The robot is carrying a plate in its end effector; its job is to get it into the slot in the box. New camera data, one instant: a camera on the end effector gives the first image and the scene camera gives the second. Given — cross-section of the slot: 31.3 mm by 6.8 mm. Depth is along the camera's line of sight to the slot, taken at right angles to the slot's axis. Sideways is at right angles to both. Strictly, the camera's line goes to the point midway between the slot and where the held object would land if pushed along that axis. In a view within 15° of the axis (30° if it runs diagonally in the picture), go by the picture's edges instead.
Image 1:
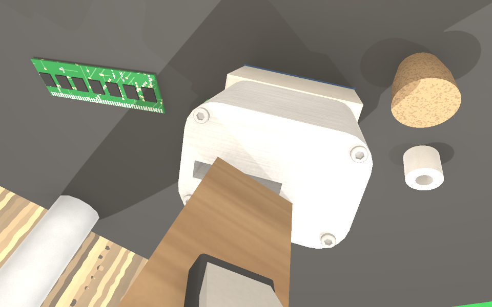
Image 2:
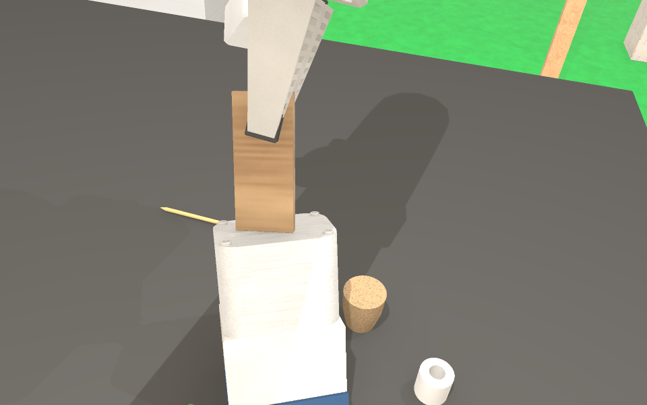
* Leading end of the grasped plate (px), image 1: (251, 185)
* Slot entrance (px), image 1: (236, 180)
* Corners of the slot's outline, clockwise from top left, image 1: (194, 160), (282, 183), (277, 200), (192, 177)
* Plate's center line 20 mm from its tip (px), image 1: (241, 217)
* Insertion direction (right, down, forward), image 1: [0.21, -0.35, 0.91]
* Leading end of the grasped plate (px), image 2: (265, 230)
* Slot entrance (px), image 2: (254, 232)
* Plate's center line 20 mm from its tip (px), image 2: (264, 192)
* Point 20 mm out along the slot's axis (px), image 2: (251, 195)
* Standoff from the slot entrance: 0.8 mm
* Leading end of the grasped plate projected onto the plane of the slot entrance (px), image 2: (265, 231)
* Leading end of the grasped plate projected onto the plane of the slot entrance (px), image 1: (251, 184)
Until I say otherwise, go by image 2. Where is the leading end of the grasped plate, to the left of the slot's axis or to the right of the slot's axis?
Right
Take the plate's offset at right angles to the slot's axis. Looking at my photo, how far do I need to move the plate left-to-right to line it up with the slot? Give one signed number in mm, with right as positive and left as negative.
-5.7 mm
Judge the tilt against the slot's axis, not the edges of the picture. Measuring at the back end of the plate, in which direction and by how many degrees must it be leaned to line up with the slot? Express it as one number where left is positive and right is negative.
+3°
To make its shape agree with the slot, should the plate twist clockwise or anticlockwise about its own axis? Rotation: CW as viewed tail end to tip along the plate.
Anticlockwise
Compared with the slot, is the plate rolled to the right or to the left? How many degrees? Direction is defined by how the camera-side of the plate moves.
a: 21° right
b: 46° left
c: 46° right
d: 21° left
d
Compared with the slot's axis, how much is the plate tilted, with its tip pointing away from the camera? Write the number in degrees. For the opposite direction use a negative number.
-1
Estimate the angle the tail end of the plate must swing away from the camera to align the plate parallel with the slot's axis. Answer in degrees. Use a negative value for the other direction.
-1
